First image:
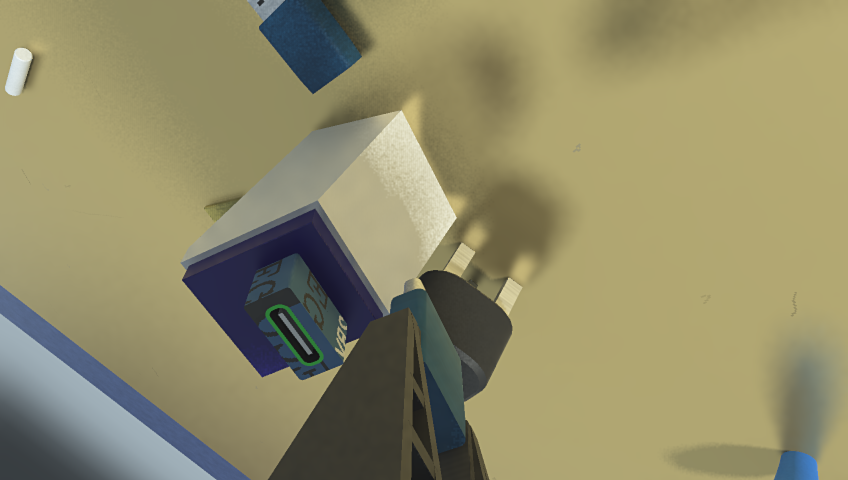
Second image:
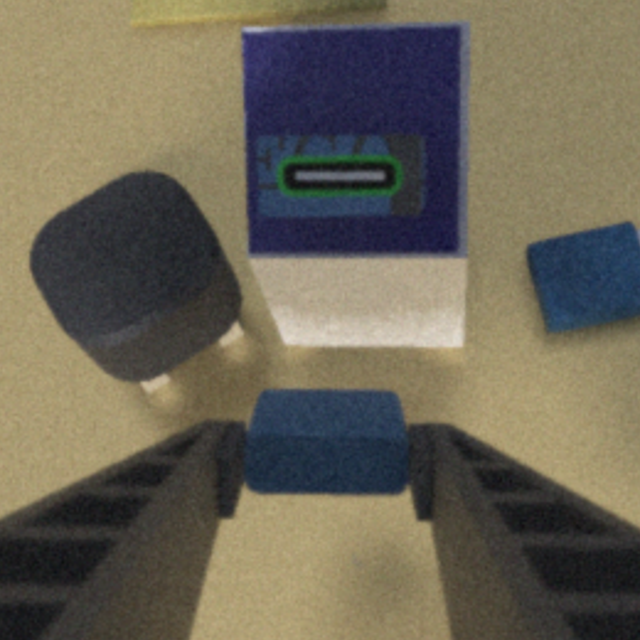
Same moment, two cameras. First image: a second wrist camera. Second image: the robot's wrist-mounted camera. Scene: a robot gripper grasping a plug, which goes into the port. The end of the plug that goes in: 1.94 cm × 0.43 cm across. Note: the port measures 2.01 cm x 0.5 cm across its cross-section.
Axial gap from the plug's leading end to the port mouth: 10.9 mm
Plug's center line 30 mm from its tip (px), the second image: [327, 453]
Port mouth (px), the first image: [295, 336]
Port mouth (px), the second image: [339, 176]
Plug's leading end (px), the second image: [329, 400]
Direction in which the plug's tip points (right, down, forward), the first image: [0.00, -0.42, 0.91]

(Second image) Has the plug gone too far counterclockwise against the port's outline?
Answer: No

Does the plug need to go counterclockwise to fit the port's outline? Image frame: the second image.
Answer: Yes
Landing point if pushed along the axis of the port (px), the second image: [337, 385]
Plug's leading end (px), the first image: [426, 311]

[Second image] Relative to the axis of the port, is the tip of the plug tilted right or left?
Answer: Left

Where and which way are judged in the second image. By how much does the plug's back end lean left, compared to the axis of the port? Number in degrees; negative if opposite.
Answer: -7
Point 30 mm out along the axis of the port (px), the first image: [277, 421]
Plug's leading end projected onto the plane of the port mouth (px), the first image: [424, 285]

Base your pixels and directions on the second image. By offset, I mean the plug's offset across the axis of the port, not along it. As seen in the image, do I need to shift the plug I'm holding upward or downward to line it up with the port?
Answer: upward
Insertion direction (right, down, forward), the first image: [-0.04, -0.51, 0.86]
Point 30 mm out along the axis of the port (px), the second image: [315, 180]
